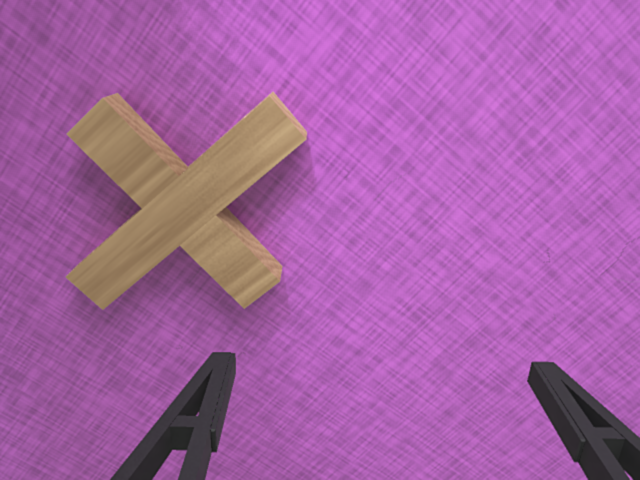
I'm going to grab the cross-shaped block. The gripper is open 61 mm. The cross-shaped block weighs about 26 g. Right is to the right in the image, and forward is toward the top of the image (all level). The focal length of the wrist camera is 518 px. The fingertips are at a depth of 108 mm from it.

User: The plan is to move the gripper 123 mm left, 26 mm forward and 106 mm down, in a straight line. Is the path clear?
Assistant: No
